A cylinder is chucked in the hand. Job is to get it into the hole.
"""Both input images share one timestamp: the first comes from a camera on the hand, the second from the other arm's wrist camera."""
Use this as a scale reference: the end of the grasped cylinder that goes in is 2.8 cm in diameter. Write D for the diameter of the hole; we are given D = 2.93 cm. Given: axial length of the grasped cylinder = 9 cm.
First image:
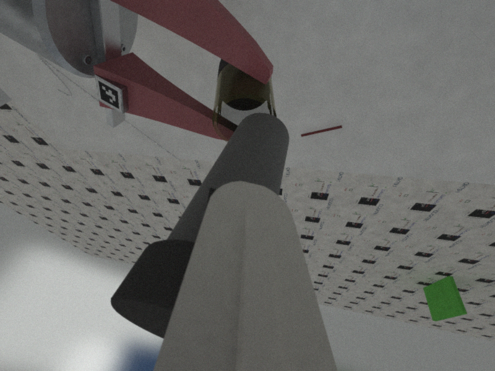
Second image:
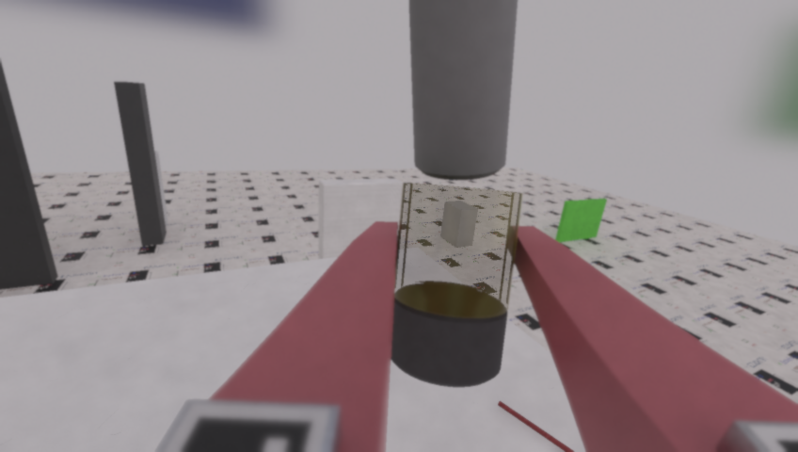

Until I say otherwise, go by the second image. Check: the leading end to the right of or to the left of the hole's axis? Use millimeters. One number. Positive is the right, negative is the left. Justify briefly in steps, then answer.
Leading end at (459, 168), hole at (461, 187)
Gap along the axis ≈ 6.1 mm
Pushed straight in, it lands at (457, 188)
Its miss has a component of 4.2 px to the left
Scale that way ≈ 3.36 px/mm
Offset = 4.2 / 3.36 = 1.2 mm
Answer: -1.2

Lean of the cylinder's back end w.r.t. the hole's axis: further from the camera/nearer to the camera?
nearer

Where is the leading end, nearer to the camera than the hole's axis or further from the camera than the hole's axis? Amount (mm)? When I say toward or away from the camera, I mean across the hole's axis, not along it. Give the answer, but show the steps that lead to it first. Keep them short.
The second image: leading end at (459, 168), hole at (461, 187)
The first image: leading end at (262, 137), hole at (244, 123)
Let g be the gap along the axis, d the offset away from the second image's camera, and s the offset to the right in the second image
s ≈ -1.2 mm
In the second image it looks 5.9 mm out along the axis: 1.0 g - 0.02 d = 5.9
In the first image it looks 9.5 mm across the axis (right is positive): 0.86 d - 0.51 s = 9.5
Solving: g = 6.1 mm, d = 10.3 mm
Answer: 10.3 mm further

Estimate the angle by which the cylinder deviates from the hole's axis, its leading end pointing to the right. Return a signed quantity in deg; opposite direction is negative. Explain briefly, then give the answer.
Leading end at (459, 168)
30 mm back along its center line: (461, 63)
If it were straight, that would be at (469, 69)
The difference has a component of 8.6 px to the left
At about 3.47 px/mm, that's 8.6 / 3.47 = 2.5 mm
Its back end leans asin(2.5 / 30) = 5° that way, so its leading end points to the right
Answer: 5
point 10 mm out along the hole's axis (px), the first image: (244, 136)
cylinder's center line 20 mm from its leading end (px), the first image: (254, 158)
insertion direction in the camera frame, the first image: [0.00, -0.84, 0.55]
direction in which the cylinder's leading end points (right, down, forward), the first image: [0.25, -0.65, 0.72]
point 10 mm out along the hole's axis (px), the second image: (465, 152)
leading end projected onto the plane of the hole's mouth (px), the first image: (262, 129)

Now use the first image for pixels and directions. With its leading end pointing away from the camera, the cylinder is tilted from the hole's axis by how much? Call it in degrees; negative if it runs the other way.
16

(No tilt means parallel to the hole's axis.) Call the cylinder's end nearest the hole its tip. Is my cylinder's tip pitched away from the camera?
Yes.
